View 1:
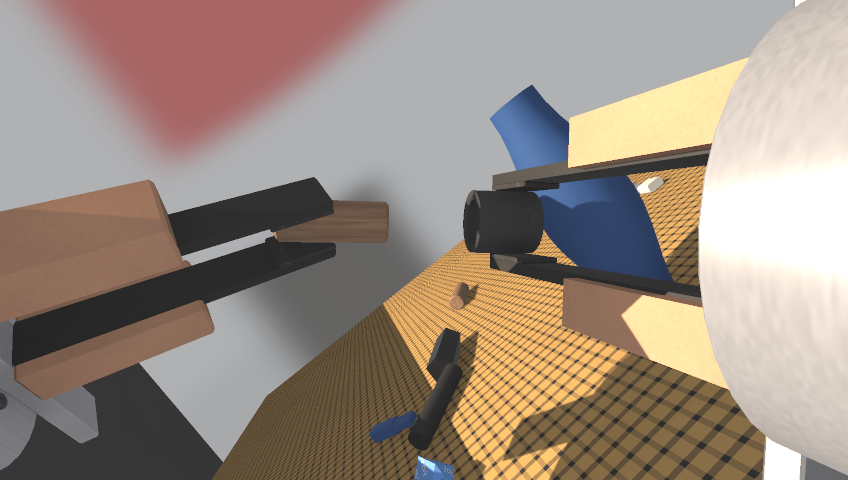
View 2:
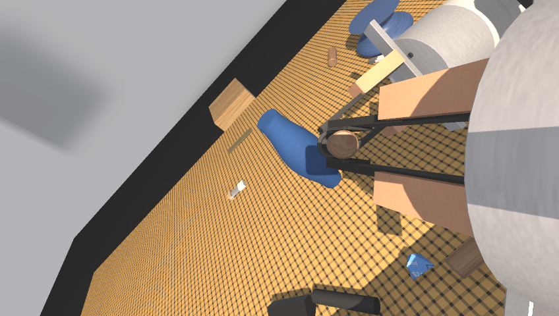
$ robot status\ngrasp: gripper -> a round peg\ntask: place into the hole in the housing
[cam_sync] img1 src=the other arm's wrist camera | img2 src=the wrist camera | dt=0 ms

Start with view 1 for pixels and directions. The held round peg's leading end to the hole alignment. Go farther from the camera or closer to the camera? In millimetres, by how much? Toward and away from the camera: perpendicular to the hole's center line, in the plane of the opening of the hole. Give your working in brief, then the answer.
Tip at [387, 222], hole at [470, 221]
Gap along the axis ≈ 35.0 mm
Pushed straight in, it lands at [471, 224]
Its miss has a component of 0.9 px closer to the camera
Scale that way ≈ 0.65 px/mm
Offset = 0.9 / 0.65 = 1.4 mm
Final answer: 1.4 mm farther
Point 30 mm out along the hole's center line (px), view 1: [400, 220]
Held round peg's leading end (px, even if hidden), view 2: [337, 144]
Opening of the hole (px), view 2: [332, 144]
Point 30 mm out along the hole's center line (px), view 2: [335, 144]
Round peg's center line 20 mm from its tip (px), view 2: [340, 144]
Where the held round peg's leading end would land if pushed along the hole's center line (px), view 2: [334, 144]
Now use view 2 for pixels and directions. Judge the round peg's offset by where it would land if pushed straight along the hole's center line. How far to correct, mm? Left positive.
1.8 mm
